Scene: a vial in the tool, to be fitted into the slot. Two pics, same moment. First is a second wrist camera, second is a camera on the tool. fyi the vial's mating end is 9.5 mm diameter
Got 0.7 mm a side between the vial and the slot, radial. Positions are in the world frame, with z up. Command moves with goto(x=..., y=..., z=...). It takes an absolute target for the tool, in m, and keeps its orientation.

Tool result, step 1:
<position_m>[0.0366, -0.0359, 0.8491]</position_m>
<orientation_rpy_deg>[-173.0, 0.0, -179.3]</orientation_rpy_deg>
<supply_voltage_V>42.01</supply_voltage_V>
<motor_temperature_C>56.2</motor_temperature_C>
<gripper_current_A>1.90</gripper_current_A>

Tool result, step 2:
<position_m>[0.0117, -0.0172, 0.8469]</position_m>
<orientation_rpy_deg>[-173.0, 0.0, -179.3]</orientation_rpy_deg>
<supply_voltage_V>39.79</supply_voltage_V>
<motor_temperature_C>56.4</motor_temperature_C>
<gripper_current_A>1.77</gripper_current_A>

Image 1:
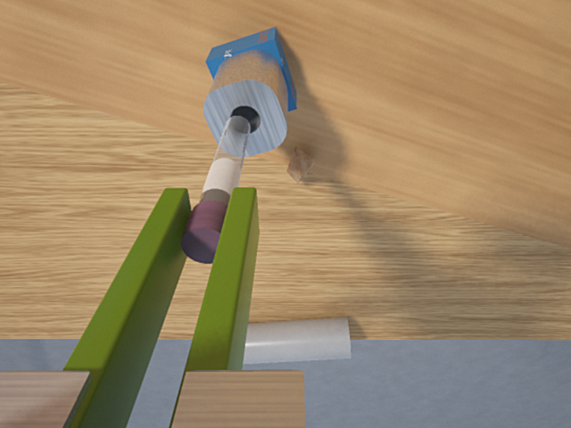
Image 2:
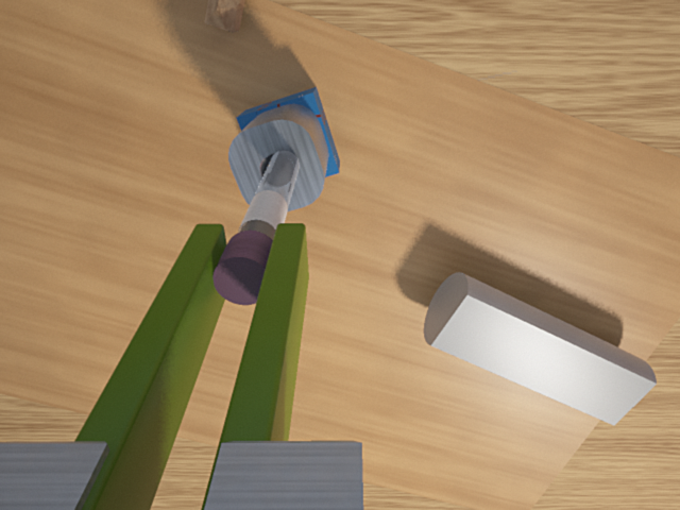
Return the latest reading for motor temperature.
56.4 C

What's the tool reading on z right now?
0.8469

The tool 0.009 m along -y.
goto(x=0.0117, y=-0.0262, z=0.8469)

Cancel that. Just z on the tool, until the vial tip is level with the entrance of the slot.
goto(x=0.0117, y=-0.0172, z=0.8464)
